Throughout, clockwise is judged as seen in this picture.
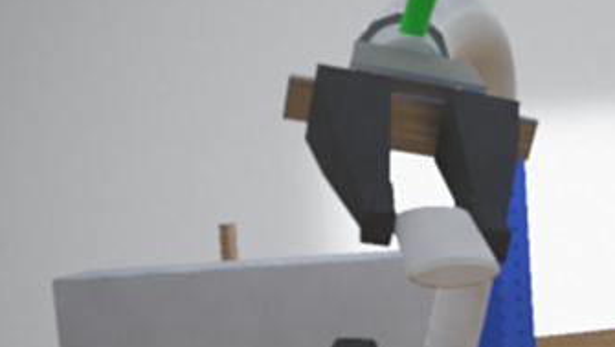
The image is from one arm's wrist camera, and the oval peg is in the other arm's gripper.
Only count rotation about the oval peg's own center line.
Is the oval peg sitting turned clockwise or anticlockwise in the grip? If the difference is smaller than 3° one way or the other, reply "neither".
anticlockwise
